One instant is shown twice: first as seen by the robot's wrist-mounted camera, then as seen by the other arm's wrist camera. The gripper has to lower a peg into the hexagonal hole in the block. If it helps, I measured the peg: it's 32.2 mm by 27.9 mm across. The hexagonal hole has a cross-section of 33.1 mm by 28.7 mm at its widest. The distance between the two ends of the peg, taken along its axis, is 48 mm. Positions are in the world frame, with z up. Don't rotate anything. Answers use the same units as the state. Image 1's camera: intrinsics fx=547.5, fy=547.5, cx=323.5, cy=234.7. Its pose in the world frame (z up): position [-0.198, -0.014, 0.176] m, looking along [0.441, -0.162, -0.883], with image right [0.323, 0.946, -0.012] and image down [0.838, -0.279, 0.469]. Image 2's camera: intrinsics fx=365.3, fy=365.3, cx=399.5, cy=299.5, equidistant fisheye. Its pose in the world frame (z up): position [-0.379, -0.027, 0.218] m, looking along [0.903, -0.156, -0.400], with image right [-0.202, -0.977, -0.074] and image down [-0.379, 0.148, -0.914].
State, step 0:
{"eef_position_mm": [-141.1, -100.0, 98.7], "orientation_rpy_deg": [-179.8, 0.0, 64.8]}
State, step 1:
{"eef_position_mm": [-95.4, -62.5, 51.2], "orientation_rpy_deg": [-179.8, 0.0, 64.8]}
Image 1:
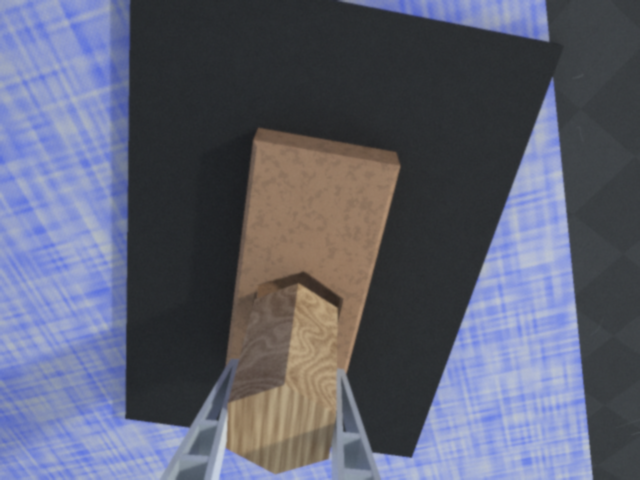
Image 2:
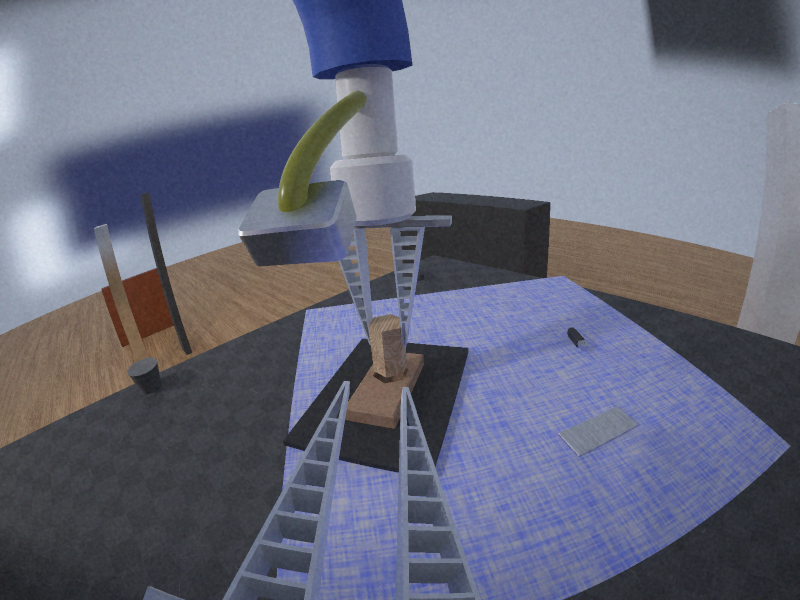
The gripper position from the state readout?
[-95.4, -62.5, 51.2]

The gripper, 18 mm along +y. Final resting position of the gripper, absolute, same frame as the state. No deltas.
[-95.4, -44.5, 51.2]

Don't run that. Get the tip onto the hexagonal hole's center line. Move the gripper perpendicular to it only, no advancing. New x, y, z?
[-95.4, -62.2, 51.2]
